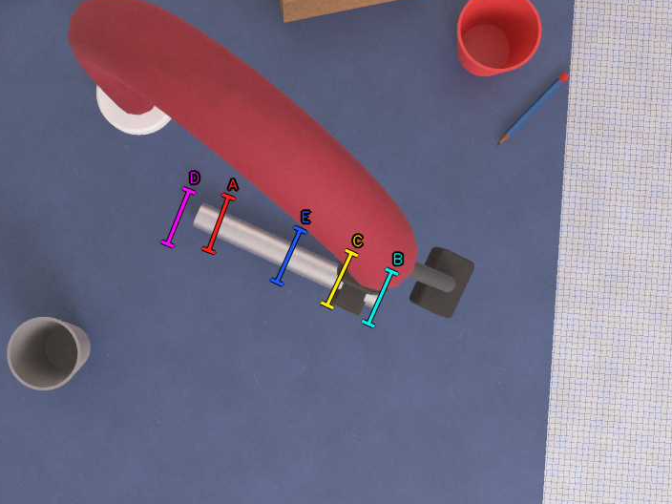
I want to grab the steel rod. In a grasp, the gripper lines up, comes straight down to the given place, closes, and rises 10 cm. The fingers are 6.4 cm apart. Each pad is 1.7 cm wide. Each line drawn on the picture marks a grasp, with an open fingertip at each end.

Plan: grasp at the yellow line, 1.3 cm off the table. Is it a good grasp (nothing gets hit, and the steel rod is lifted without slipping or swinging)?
No.
